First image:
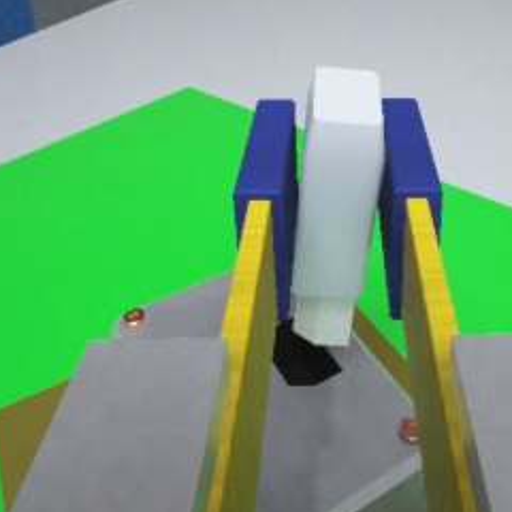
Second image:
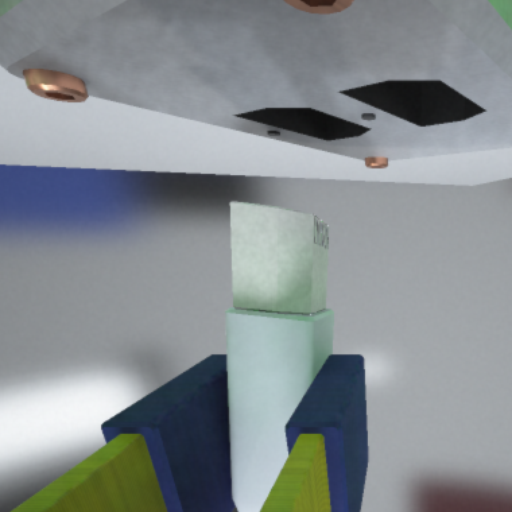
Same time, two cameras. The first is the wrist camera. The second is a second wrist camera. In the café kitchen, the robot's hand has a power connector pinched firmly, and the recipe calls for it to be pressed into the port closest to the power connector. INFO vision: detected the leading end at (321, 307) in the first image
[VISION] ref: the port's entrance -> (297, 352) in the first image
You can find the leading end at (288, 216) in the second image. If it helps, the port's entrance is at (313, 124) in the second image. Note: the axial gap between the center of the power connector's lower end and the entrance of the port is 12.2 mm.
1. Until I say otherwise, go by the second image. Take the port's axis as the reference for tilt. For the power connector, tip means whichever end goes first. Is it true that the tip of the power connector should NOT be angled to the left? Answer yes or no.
no
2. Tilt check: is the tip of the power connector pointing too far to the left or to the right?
right
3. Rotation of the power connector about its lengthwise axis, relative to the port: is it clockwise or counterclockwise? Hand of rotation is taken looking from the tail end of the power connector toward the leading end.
Clockwise
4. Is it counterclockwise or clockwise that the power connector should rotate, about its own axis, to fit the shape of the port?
Counterclockwise
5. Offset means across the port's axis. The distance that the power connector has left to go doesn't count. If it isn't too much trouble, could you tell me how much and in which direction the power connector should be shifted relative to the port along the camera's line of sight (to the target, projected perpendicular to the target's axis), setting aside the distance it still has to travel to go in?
2 mm toward the camera
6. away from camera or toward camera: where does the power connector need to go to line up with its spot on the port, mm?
toward camera, 2 mm
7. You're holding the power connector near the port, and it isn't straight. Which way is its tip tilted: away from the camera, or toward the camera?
away
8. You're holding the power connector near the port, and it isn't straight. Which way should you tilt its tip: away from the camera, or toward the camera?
toward
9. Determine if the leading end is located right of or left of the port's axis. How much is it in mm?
Left, 5 mm
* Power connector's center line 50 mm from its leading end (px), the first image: (345, 112)
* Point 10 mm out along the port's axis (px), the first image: (296, 317)
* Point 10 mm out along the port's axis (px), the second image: (319, 200)
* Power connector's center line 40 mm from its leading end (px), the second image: (285, 440)
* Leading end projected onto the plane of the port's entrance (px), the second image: (278, 125)
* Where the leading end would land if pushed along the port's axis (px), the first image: (322, 349)
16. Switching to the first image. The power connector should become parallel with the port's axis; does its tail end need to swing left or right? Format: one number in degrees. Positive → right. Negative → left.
-6
